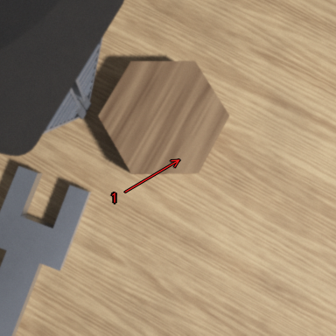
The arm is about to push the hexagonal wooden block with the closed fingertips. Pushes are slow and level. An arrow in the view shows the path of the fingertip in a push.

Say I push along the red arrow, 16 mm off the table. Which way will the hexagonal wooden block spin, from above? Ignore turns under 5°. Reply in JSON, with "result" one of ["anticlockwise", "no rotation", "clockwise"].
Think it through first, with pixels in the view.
The push goes from (125, 192) to (178, 160).
In the view, it goes mostly right.
The center of mass is at (162, 118).
The push's line passes below the center of mass.
Pushing right, below the center of mass, turns it counterclockwise.
Answer: {"result": "anticlockwise"}
